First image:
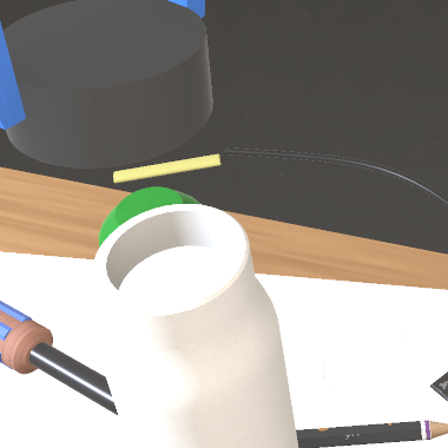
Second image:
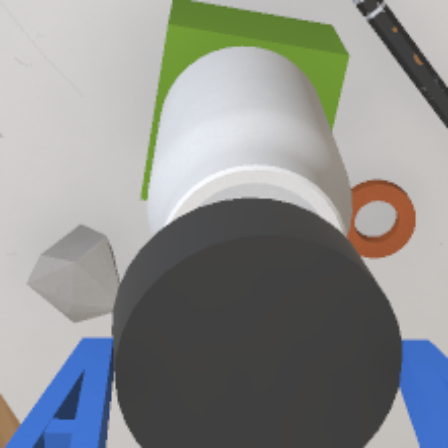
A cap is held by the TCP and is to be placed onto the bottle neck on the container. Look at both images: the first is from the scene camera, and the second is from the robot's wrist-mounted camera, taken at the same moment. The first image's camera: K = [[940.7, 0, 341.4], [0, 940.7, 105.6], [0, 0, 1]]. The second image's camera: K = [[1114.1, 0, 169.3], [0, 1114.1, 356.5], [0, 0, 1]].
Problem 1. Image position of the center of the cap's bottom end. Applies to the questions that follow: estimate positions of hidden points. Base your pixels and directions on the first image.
[111, 112]
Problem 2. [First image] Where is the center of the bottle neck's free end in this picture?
[170, 253]
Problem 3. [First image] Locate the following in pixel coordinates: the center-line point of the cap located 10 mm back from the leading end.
[104, 68]
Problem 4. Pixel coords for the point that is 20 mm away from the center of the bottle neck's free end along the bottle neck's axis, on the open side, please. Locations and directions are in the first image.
[154, 186]
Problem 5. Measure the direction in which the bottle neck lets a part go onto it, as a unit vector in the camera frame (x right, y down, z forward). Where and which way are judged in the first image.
[0.07, 0.81, 0.58]
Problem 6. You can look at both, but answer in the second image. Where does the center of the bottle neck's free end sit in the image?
[253, 257]
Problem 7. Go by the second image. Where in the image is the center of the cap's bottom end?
[244, 324]
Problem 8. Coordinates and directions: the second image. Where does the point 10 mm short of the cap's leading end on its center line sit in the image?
[253, 352]
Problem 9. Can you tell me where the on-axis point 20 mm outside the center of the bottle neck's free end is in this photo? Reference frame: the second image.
[257, 299]
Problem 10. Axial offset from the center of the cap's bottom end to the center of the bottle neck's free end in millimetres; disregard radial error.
40 mm
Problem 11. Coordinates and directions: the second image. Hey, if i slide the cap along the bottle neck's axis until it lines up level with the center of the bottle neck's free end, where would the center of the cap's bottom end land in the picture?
[238, 236]
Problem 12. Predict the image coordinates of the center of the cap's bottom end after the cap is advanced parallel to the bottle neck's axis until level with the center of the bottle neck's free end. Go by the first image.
[148, 254]
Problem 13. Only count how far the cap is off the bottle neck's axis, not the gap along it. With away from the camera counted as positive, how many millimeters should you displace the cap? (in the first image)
-2 mm
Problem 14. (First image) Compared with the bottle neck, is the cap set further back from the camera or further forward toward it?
Further back
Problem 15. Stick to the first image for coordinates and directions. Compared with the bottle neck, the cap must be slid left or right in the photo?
Right
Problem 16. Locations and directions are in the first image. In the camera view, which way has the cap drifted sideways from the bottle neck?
To the left
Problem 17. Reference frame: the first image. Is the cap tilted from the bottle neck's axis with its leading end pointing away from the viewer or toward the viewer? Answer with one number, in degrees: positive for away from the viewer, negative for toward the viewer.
-4
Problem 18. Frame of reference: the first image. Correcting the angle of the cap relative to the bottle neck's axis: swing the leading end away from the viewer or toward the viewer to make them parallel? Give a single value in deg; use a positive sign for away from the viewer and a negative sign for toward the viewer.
4
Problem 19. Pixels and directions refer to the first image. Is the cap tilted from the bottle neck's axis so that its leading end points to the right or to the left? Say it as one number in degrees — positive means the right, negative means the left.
-5
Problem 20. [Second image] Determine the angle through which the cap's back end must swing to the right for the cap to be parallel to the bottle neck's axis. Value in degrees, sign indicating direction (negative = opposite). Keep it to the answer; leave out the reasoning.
-6
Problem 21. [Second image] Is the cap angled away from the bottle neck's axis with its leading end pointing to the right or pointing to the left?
Left
